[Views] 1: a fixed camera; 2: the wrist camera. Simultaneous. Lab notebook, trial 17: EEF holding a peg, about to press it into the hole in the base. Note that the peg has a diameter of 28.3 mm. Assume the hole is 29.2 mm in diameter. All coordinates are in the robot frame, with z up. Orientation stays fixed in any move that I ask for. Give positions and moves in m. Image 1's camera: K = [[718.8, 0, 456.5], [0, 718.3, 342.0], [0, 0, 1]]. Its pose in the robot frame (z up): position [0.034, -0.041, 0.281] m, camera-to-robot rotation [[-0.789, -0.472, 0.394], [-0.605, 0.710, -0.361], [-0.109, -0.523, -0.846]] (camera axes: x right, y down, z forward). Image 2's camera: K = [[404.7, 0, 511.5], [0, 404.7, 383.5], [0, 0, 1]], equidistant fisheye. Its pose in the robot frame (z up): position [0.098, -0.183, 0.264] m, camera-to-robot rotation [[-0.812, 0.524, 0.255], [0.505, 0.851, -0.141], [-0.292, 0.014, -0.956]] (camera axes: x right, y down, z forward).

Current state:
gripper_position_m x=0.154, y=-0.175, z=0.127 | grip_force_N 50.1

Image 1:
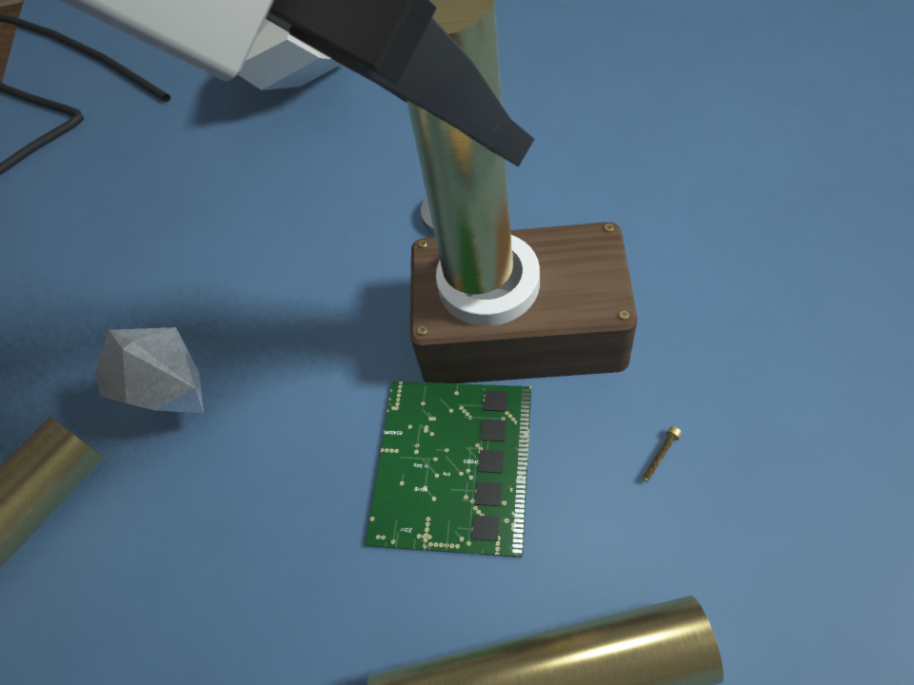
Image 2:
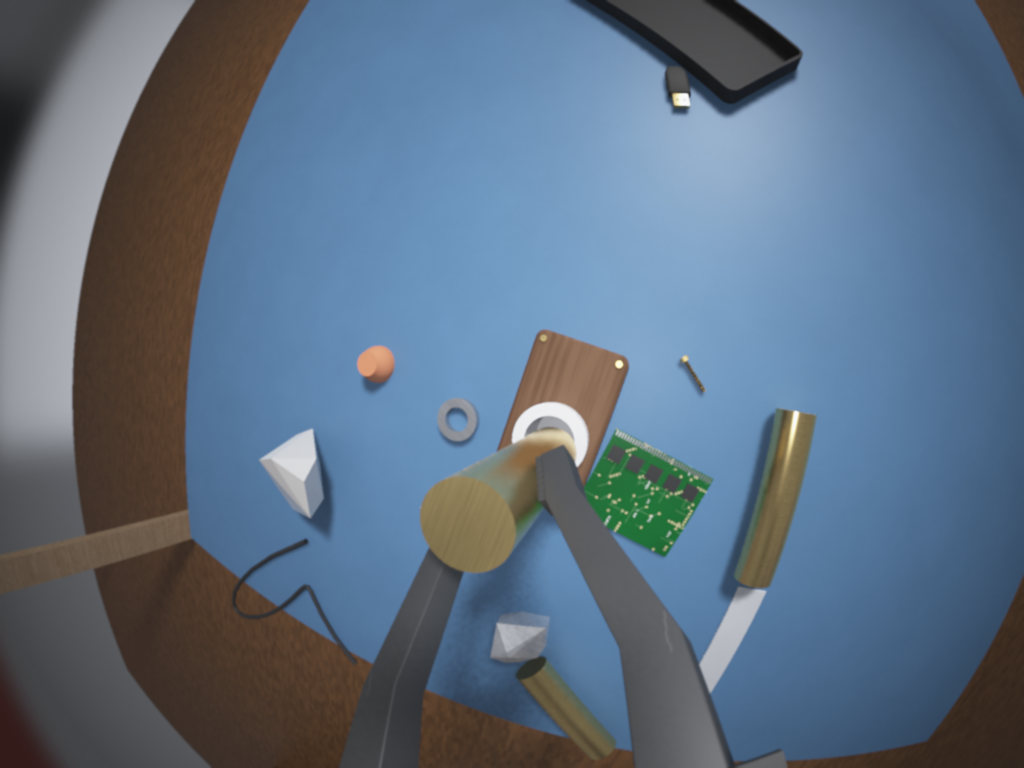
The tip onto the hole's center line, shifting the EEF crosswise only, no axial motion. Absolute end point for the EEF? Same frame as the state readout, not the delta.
x=0.154, y=-0.181, z=0.127
